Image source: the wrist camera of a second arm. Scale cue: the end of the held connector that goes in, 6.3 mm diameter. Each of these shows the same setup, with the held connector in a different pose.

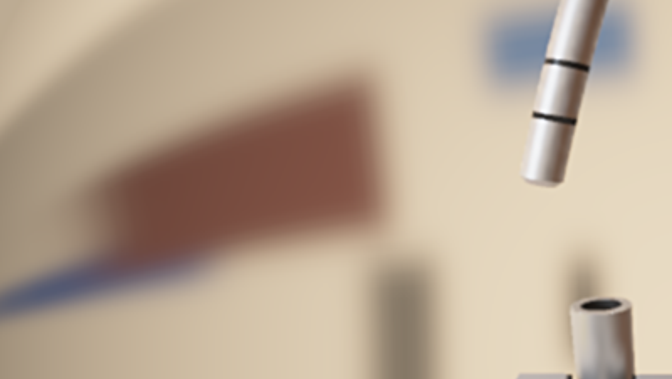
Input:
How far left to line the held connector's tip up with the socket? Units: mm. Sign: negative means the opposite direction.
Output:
-8

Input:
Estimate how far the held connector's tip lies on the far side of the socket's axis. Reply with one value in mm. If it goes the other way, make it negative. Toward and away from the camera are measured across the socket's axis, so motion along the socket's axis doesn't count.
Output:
-8
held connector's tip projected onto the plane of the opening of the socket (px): x=551, y=324

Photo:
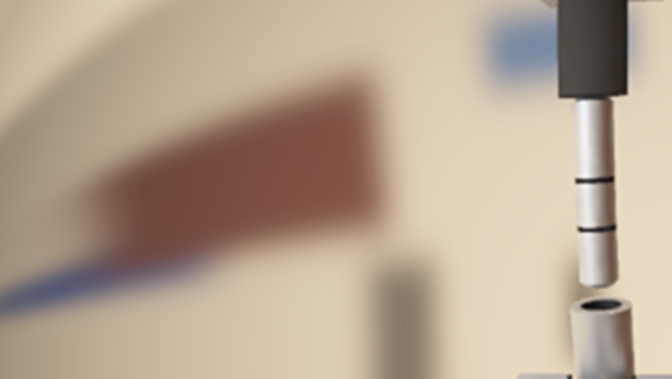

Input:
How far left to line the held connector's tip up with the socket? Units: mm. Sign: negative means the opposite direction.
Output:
0

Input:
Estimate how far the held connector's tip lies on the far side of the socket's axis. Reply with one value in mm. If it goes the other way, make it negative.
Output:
0

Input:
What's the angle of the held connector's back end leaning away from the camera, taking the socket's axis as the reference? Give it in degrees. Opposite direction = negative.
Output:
0
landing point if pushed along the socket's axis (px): x=601, y=305

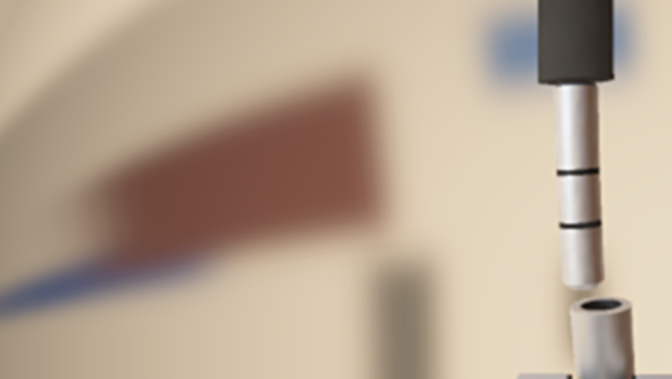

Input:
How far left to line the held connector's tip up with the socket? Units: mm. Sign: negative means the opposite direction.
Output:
-2

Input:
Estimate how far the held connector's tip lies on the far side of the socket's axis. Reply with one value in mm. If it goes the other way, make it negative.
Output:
-7

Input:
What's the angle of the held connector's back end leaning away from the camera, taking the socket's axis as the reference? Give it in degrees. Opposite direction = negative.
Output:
0
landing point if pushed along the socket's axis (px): x=586, y=318

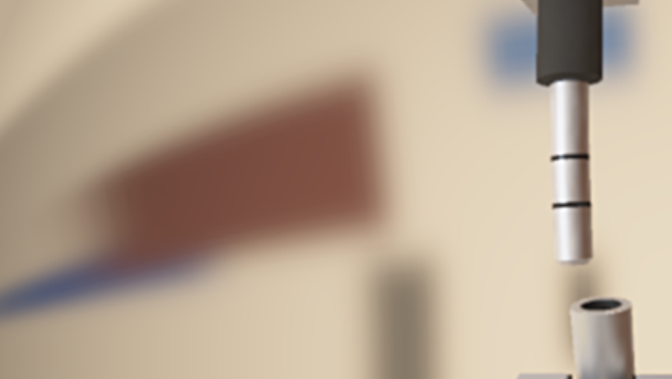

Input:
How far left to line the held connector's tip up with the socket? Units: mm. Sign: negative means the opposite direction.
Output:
-4

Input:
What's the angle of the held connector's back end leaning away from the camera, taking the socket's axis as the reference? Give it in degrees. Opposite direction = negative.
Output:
8
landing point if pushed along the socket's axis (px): x=577, y=305

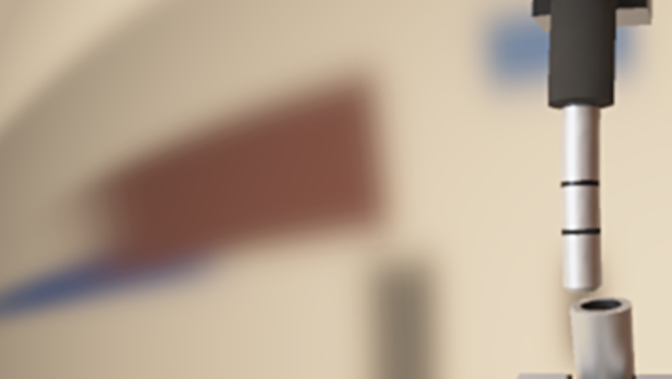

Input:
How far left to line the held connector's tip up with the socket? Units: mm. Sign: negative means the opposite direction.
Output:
-3

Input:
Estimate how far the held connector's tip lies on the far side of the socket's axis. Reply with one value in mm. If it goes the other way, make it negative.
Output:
0

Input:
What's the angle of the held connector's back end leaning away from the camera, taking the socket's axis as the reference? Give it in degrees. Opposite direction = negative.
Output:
8
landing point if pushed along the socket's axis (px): x=583, y=307
